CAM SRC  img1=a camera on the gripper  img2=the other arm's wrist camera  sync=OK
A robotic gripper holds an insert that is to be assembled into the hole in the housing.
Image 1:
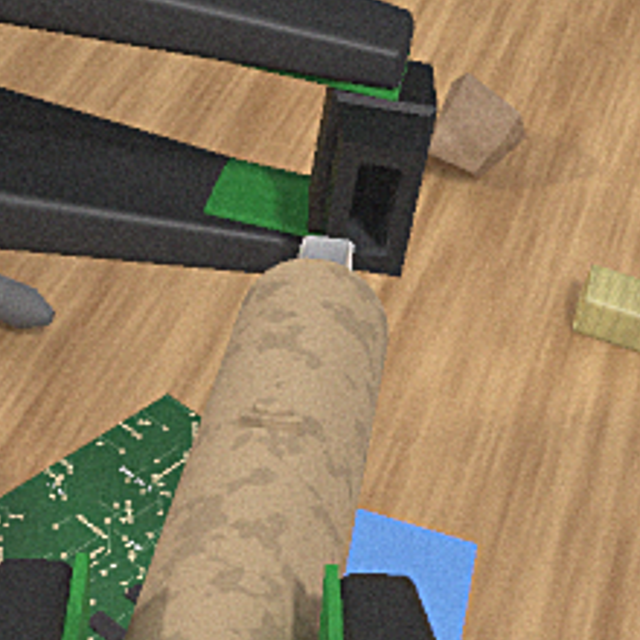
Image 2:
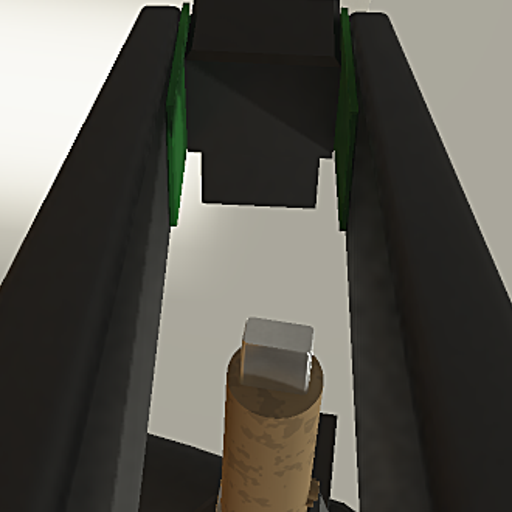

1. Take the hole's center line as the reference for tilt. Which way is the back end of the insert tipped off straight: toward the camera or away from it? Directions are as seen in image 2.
The back end is tipped toward the camera.
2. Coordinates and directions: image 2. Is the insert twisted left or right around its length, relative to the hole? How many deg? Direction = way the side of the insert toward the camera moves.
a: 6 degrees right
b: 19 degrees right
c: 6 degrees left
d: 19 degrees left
c
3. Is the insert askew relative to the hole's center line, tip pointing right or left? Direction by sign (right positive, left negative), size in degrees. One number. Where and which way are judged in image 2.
1
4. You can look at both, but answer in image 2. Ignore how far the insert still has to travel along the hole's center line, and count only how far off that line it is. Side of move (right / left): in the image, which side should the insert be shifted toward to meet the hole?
Left
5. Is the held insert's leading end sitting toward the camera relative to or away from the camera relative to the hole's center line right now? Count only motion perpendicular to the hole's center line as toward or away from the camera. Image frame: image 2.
toward
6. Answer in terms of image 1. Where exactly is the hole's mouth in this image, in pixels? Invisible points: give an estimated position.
[372, 211]
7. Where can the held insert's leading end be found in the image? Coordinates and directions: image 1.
[325, 285]
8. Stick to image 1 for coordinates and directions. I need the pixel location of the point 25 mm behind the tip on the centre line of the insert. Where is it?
[291, 410]
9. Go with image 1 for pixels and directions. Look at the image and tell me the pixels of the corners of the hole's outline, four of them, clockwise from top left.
[359, 162], [405, 169], [386, 258], [341, 251]
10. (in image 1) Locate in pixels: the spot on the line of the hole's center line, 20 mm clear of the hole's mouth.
[375, 286]
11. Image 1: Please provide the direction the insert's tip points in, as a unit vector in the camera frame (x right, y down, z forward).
[0.15, -0.50, 0.85]
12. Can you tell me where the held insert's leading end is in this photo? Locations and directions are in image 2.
[278, 334]
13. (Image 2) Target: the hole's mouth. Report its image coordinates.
[260, 178]
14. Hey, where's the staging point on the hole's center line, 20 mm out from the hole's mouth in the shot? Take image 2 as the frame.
[258, 263]
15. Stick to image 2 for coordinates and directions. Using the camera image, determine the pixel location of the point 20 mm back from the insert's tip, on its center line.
[271, 412]
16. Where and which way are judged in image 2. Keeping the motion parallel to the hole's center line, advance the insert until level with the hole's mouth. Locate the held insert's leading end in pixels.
[285, 214]
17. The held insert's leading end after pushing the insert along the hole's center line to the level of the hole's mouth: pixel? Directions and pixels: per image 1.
[327, 173]
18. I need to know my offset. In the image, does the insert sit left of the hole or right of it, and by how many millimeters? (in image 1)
Left of it, 5.2 mm
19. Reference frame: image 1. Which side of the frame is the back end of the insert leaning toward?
Left
